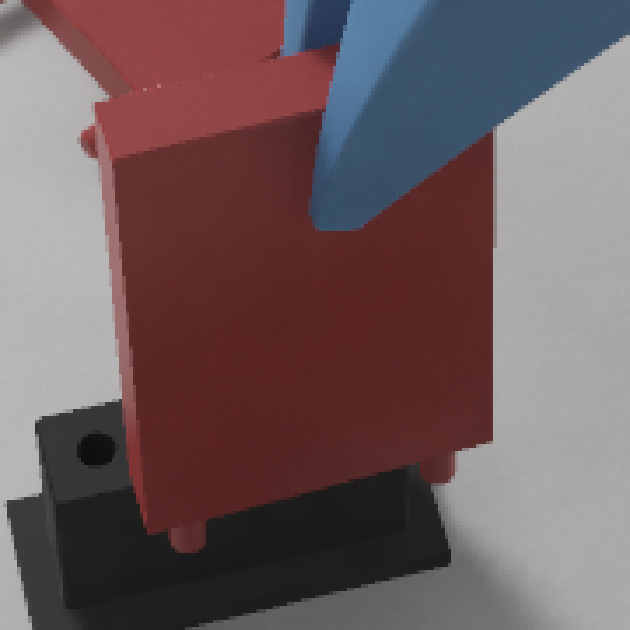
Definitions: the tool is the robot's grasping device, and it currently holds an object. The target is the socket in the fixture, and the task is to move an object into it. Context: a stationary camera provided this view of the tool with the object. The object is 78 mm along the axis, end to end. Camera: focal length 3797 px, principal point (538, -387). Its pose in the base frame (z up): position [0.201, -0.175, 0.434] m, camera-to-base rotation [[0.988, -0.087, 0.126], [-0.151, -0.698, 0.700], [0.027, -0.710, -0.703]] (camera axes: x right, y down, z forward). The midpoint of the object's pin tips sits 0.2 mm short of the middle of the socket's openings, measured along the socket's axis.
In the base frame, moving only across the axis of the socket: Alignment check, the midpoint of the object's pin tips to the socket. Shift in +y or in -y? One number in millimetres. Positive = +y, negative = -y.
13.8
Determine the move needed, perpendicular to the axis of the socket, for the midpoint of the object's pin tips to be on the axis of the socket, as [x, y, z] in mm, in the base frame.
[-10.2, 13.8, 0.0]
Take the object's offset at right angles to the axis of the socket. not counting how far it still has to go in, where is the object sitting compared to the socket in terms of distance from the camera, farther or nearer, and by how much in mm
nearer, 13.1 mm
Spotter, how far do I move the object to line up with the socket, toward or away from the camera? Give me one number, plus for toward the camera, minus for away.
-13.1 mm
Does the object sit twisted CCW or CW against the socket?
It sits twisted 2° CCW.
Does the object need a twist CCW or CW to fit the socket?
It needs a 2° twist CW.
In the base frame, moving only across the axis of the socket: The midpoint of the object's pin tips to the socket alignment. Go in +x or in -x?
-x
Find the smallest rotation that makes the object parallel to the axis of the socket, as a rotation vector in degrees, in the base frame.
[3, 0, 0]
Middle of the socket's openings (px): (221, 421)
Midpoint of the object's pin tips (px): (314, 506)
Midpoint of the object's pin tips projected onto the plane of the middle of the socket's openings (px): (314, 507)
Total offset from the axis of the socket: 17.2 mm
